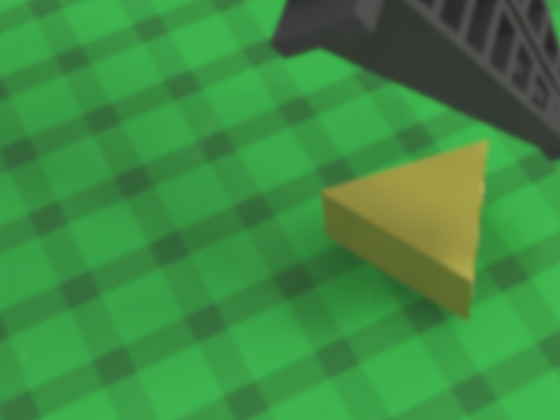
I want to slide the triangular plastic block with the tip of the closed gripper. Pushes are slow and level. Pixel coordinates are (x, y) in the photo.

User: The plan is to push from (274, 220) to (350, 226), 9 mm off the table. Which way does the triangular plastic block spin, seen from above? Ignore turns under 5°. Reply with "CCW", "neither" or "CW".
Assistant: neither
